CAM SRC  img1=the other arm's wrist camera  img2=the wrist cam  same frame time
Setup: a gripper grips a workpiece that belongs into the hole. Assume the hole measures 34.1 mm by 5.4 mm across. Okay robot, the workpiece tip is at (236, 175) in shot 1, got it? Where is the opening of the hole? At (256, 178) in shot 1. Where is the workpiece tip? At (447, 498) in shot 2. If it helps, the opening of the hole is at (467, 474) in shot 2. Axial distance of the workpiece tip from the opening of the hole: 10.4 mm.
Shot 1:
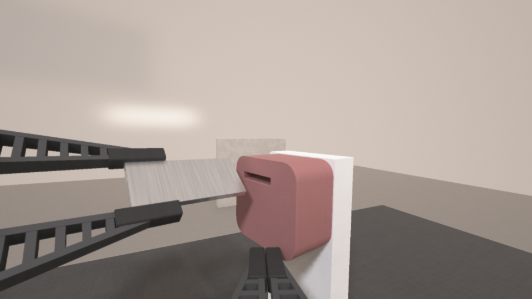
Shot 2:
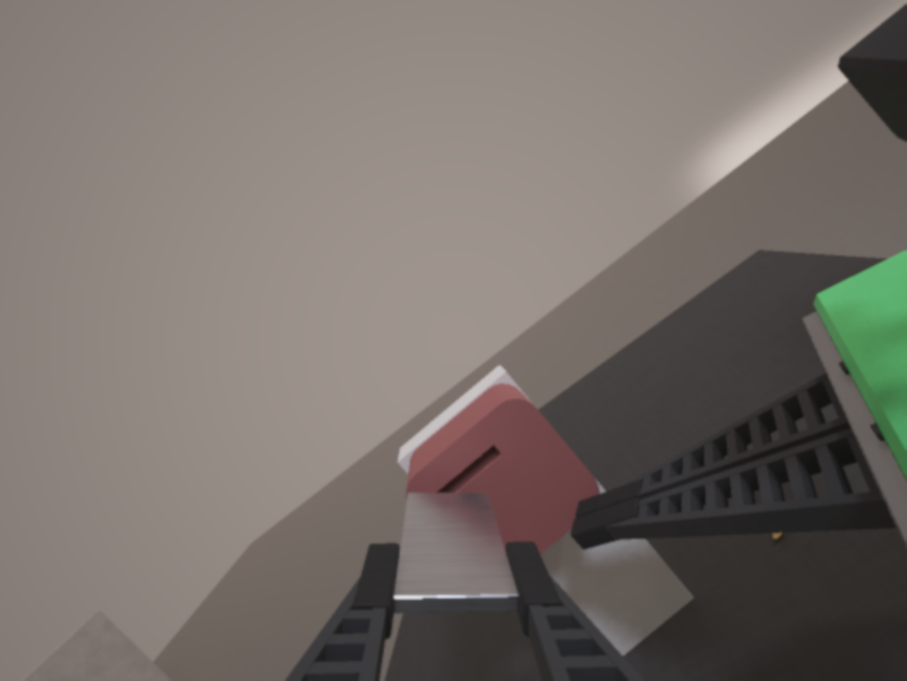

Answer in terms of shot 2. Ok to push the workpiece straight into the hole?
Not yet. Twist the workpiece 41° counterclockwise, as seen from its back end. Move the workpiece 10 mm right and 5 mm towards the camera. Then slide it straight in.
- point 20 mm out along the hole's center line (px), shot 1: (232, 181)
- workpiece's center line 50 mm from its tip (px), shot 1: (167, 182)
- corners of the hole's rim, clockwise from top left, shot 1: (243, 171), (270, 178), (270, 185), (243, 177)
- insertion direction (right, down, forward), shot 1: [0.79, -0.04, 0.61]
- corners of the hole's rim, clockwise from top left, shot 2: (434, 494), (493, 445), (501, 454), (442, 503)
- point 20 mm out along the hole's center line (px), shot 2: (471, 493)
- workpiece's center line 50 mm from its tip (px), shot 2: (452, 561)
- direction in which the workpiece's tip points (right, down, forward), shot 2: [-0.05, -0.06, 1.00]
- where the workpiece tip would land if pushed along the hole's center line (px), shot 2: (447, 488)
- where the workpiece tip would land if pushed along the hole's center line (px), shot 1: (248, 174)
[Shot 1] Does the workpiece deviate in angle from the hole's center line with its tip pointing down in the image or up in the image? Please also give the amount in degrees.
down, 1°
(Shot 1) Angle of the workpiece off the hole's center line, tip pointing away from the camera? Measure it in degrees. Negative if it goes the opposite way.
1
